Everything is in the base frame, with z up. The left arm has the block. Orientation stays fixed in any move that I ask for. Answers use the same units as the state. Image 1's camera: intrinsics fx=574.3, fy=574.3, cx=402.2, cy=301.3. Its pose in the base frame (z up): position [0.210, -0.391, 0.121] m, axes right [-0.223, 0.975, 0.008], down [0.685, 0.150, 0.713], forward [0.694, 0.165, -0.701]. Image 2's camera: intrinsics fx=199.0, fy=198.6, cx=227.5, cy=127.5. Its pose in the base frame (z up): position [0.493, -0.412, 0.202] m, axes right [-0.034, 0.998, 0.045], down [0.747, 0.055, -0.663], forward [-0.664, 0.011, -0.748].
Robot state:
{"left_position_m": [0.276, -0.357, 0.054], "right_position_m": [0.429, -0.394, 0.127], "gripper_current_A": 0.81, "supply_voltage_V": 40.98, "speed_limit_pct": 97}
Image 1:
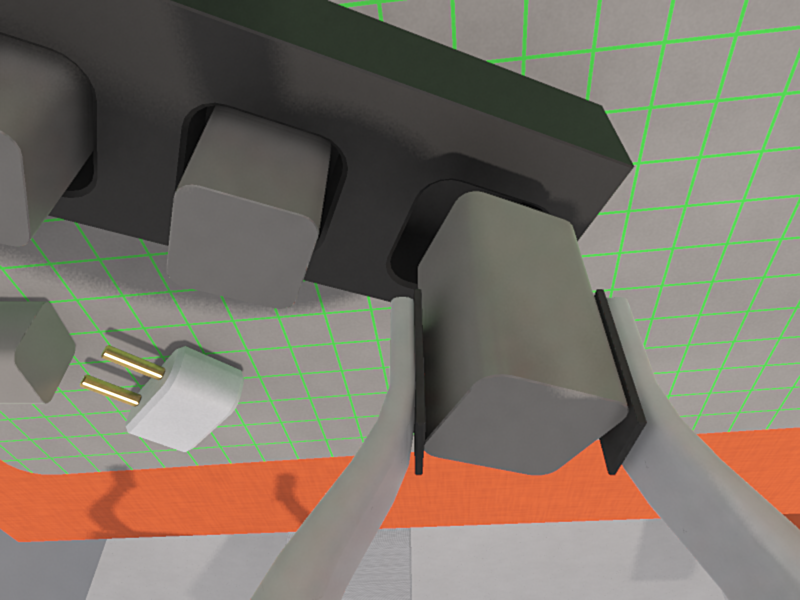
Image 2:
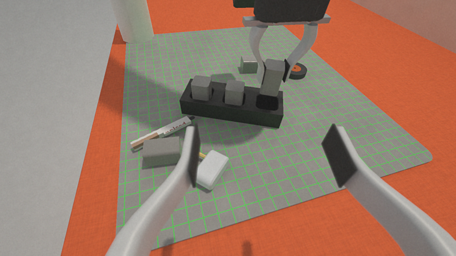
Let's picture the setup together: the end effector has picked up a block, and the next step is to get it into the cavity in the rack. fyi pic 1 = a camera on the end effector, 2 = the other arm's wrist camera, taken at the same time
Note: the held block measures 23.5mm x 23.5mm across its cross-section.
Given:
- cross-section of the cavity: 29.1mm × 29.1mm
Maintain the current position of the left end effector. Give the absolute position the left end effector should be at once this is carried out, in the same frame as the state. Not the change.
[0.276, -0.357, 0.054]
